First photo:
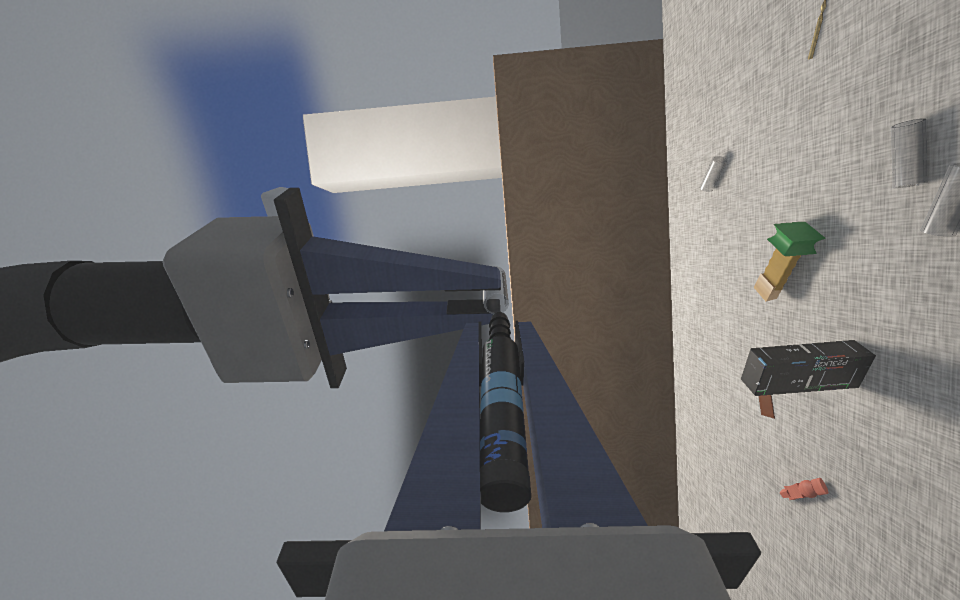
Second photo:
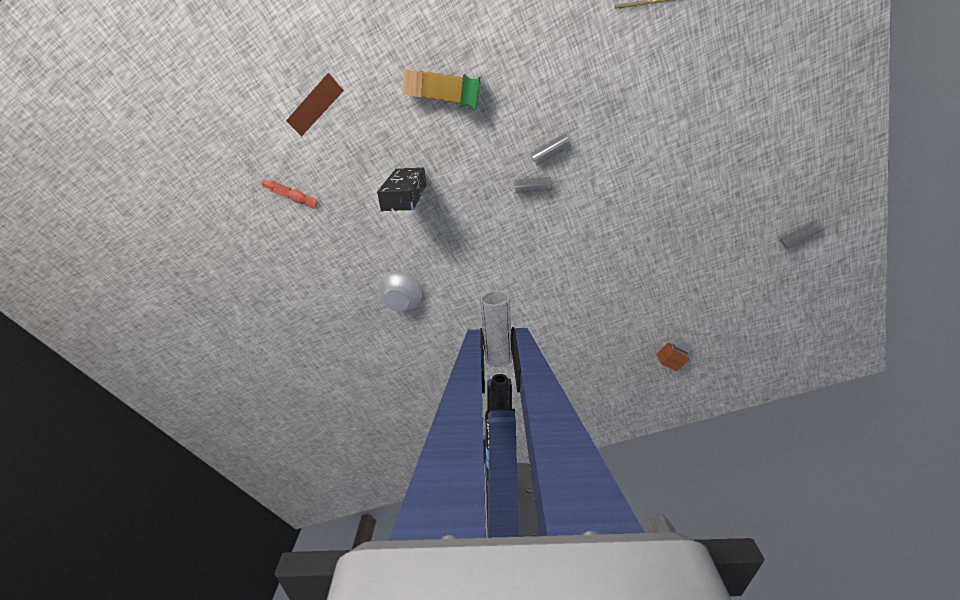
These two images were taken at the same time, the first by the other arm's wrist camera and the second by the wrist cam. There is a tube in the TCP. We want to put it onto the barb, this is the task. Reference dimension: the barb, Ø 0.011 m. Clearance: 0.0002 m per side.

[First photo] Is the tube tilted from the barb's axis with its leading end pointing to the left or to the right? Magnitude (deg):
Right, 1°
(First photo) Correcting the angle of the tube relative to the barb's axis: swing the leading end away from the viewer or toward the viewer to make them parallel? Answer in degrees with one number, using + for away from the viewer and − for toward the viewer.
3
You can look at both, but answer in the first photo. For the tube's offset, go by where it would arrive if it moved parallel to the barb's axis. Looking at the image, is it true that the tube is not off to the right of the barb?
Yes
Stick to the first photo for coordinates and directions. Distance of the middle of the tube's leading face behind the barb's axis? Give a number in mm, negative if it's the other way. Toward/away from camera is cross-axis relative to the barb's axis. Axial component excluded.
0.5
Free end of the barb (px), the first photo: (499, 318)
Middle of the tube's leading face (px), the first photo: (496, 304)
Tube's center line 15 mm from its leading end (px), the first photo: (495, 291)
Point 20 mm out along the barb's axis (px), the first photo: (498, 298)
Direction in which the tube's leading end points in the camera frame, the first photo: [-0.01, 0.49, -0.87]
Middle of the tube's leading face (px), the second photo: (498, 358)
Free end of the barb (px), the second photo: (499, 379)
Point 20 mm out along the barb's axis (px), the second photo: (499, 348)
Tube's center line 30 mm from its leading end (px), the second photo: (495, 308)
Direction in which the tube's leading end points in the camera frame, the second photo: [0.08, 0.86, 0.51]
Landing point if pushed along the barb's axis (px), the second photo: (499, 381)
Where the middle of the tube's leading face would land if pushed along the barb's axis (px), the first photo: (496, 319)
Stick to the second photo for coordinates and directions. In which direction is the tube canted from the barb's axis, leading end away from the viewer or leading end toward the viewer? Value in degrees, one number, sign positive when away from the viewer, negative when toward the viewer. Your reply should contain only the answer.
1
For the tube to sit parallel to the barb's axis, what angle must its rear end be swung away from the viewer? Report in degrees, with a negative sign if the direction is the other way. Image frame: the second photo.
1
